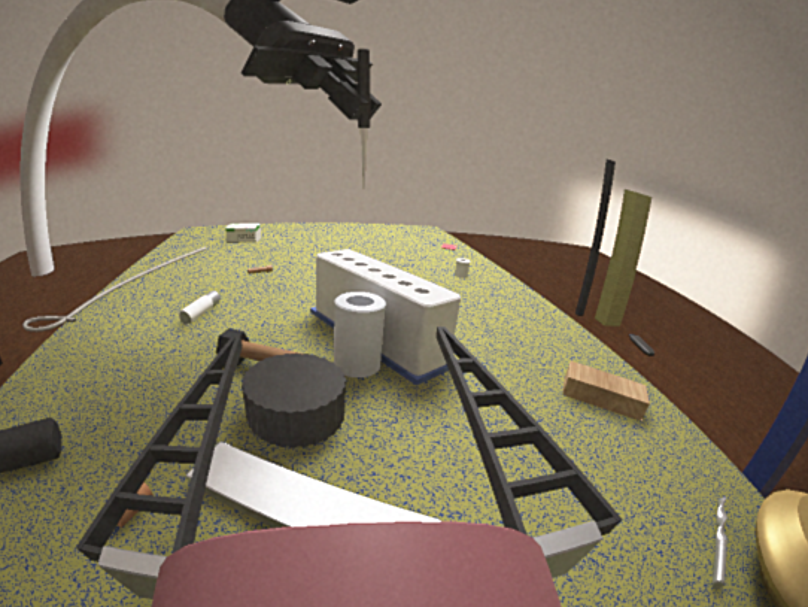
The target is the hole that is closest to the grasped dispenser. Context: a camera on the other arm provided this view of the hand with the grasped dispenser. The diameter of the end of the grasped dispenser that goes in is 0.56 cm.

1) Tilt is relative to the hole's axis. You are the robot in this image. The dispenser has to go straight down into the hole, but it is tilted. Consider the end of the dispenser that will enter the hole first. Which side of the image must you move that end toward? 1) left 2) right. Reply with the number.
1
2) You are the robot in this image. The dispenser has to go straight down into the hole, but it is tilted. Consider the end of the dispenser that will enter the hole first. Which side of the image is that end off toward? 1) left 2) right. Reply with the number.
2
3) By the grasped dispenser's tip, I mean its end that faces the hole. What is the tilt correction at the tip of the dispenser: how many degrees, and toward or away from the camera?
6° toward the camera
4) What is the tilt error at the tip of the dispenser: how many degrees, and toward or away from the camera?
6° away from the camera
